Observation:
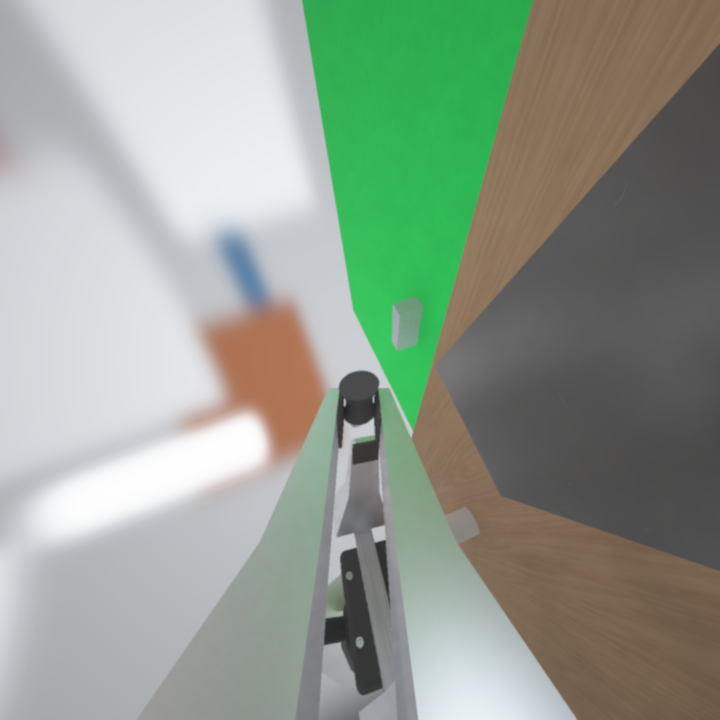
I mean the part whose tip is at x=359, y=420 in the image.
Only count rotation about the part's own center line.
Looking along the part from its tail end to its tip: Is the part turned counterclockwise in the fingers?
Yes
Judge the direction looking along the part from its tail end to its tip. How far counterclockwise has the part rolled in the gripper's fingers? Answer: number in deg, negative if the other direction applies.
+19.8
